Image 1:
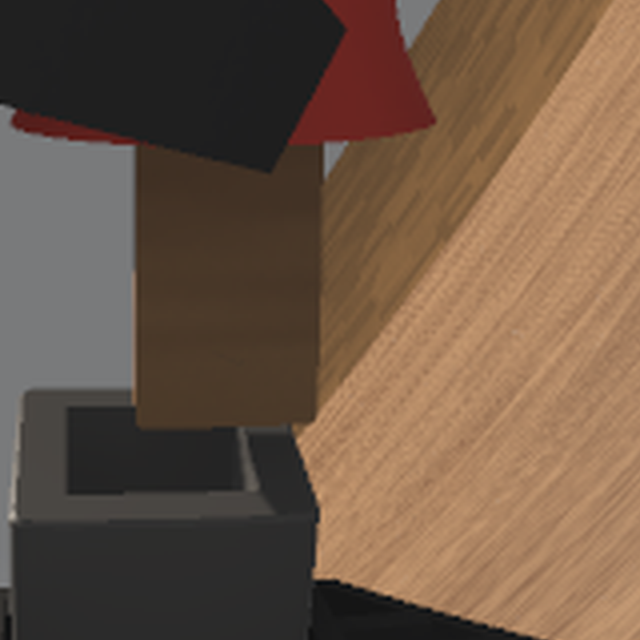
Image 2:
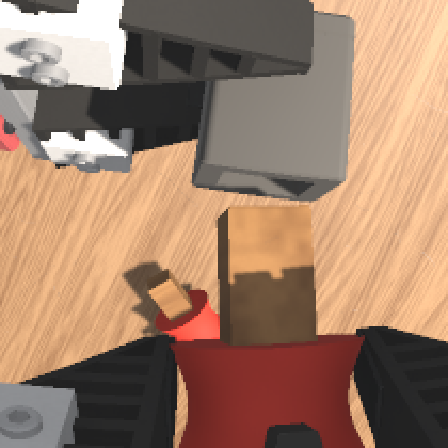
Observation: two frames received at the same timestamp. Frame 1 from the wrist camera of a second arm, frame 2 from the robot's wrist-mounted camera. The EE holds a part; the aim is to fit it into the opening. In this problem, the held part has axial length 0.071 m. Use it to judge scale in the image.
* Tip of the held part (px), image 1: (219, 400)
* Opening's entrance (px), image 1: (157, 447)
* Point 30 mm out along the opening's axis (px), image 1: (165, 61)
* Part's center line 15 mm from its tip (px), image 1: (222, 207)
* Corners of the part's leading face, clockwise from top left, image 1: (137, 377), (289, 374), (311, 424), (140, 428)
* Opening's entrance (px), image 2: (262, 185)
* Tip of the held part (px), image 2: (261, 211)
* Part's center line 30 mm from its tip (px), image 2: (268, 393)
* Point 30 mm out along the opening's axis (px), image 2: (239, 374)
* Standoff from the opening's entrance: 3.4 mm
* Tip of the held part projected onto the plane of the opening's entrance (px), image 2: (264, 190)
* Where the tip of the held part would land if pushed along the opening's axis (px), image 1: (218, 439)

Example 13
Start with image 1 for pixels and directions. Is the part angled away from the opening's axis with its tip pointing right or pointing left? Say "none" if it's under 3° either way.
none

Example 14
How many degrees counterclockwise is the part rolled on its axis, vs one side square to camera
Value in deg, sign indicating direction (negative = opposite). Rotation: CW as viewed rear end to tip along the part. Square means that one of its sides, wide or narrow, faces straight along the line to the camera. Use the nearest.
5

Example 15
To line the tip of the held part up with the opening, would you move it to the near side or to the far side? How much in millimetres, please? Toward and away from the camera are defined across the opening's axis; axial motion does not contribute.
Near side, 1.4 mm

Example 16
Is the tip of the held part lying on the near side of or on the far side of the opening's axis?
Far side

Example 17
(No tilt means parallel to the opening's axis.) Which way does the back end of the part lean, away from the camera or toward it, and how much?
Away from the camera, 8 degrees.

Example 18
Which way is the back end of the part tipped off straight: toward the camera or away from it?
The back end is tipped away from the camera.

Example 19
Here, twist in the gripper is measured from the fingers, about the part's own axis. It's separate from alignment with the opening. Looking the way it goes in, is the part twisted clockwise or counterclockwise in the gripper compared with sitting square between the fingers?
It's twisted clockwise in the gripper.
